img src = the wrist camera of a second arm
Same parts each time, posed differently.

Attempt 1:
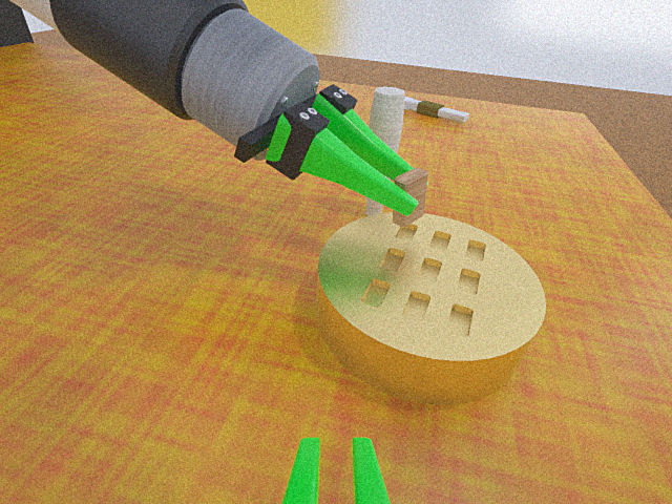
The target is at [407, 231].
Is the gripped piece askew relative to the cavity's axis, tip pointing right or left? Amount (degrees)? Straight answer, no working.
Right, 6°
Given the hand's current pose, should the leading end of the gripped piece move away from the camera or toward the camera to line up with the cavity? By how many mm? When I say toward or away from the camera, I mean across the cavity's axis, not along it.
Away, 6.3 mm
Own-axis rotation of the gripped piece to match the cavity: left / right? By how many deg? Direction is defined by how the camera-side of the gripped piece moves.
Right, 26°
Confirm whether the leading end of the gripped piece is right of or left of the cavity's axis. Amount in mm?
Left, 0.7 mm
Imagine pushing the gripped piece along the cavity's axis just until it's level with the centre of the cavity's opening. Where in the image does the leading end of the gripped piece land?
[404, 237]

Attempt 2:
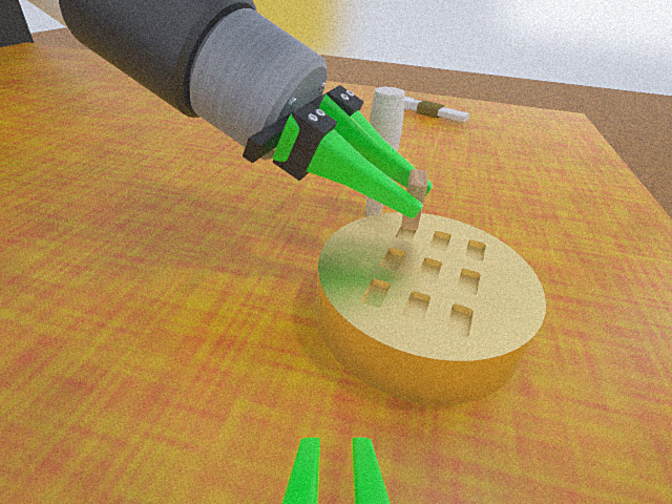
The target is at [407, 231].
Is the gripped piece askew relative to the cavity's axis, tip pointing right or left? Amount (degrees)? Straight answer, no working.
0°
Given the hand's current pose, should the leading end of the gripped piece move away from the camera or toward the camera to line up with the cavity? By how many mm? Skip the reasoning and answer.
Away, 5.3 mm
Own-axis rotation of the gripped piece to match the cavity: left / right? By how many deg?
Left, 13°
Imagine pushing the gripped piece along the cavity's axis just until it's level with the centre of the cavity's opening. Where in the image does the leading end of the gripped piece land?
[406, 236]

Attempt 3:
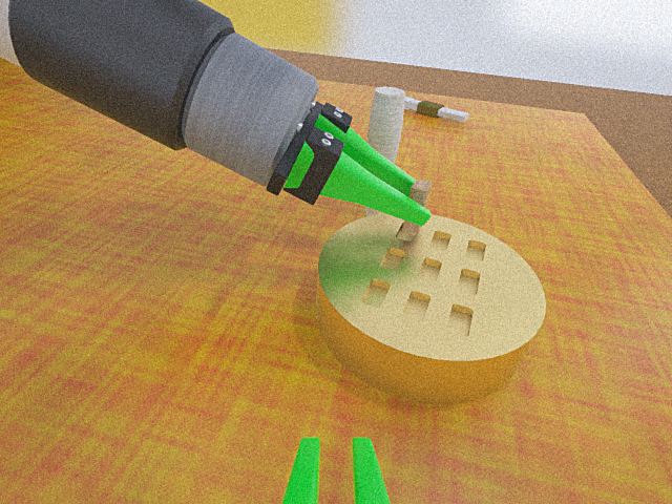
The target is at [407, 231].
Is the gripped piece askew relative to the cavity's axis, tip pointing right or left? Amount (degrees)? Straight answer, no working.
Left, 1°
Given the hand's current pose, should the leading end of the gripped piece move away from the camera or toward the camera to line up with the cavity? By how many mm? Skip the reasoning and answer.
Away, 0.2 mm
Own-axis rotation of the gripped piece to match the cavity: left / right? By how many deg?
Left, 1°
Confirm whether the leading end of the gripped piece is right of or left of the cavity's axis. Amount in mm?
Right, 2.4 mm
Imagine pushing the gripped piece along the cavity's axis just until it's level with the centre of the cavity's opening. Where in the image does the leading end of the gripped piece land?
[411, 232]

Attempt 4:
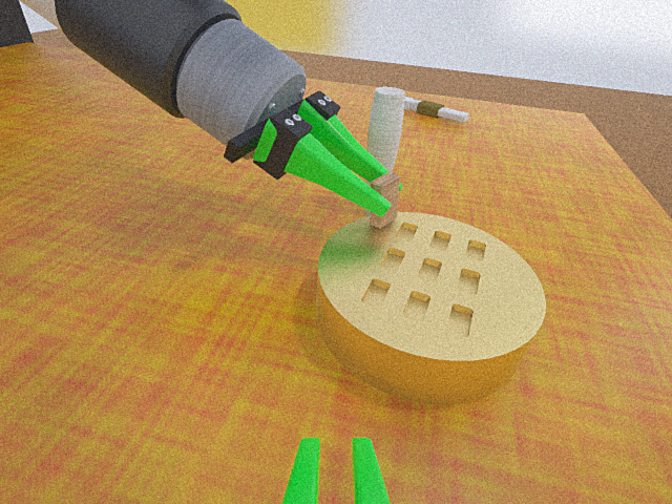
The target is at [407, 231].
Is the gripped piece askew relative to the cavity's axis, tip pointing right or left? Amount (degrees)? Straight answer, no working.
Right, 6°
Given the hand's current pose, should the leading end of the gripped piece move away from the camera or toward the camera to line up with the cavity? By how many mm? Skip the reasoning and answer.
Toward, 5.6 mm
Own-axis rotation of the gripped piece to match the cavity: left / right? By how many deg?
Right, 17°
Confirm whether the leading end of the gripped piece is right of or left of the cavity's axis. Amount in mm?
Left, 14.3 mm
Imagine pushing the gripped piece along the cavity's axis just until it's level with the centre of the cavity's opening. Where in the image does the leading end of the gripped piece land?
[383, 222]

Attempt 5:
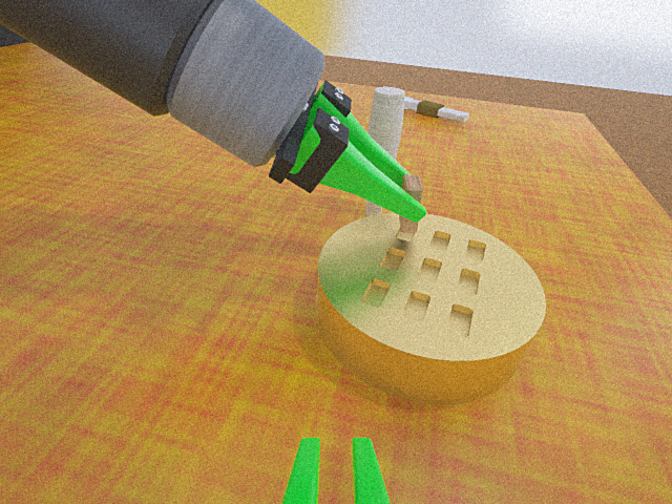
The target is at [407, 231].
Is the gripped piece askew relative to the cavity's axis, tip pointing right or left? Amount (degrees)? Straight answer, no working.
Right, 4°
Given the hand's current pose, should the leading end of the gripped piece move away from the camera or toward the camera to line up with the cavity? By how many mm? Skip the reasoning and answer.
Away, 2.6 mm
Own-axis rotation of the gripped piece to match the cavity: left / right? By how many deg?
Left, 20°
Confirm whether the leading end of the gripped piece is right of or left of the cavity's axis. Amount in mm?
Left, 0.3 mm
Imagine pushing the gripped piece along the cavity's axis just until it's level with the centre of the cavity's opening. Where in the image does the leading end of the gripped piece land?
[405, 233]

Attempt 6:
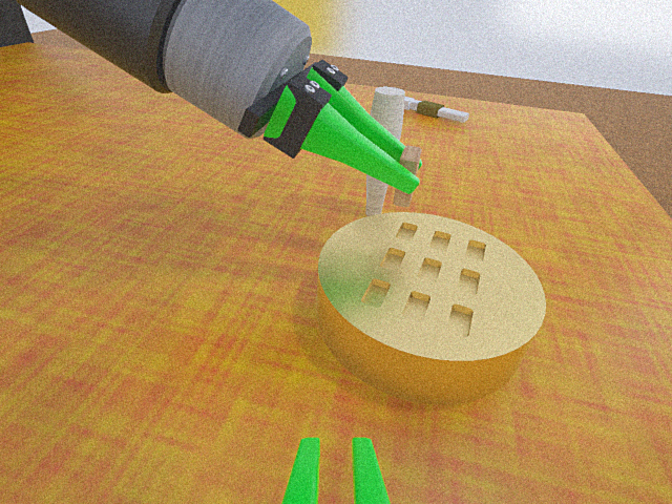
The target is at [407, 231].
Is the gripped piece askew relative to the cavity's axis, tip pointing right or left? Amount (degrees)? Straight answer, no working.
0°
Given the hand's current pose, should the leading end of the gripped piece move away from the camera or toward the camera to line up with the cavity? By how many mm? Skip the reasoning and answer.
Away, 1.5 mm
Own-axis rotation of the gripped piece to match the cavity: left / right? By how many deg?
Left, 6°
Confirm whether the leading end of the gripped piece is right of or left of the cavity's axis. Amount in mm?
Left, 5.6 mm
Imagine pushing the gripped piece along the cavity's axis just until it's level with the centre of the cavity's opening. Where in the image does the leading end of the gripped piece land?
[397, 231]

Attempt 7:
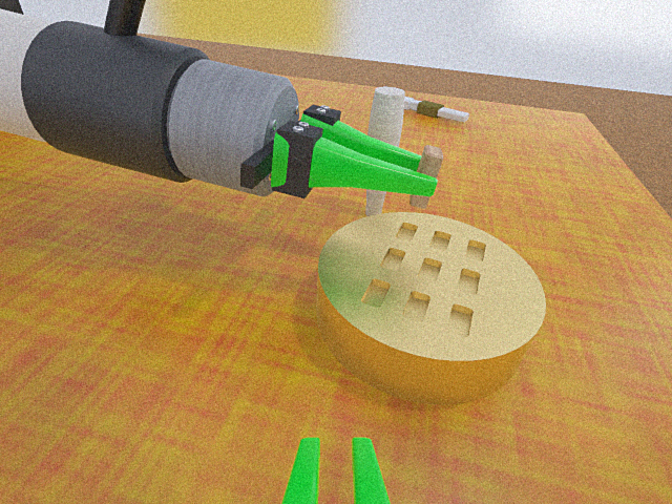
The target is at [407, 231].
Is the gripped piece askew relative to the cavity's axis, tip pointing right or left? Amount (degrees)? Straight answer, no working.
Left, 6°
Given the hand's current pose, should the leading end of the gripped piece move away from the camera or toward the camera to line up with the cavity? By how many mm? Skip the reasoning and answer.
Away, 11.0 mm
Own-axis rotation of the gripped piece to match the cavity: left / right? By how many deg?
Left, 11°
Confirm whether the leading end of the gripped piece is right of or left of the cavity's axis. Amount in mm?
Right, 2.3 mm
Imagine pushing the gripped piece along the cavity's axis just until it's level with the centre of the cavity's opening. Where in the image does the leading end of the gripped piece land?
[408, 242]

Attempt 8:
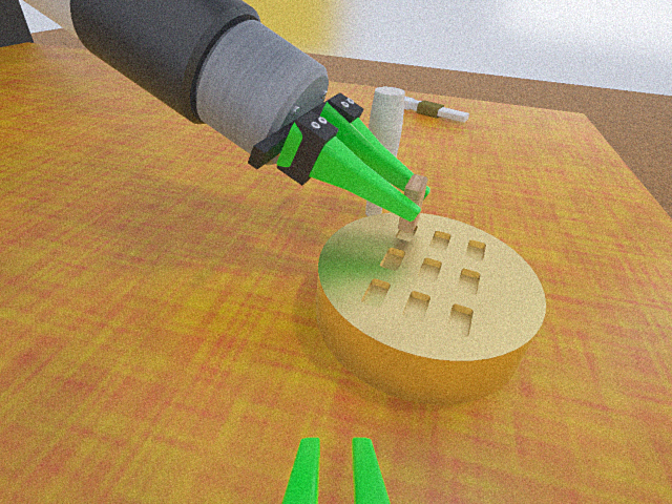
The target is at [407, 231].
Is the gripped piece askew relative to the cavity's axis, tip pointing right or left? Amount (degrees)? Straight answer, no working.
0°
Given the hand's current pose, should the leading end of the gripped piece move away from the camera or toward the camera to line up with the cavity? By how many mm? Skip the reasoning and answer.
0.0 mm
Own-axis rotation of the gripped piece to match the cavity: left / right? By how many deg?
0°
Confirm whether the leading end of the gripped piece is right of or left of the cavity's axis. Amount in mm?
0.0 mm
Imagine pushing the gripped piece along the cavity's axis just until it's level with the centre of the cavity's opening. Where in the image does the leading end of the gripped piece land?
[407, 231]
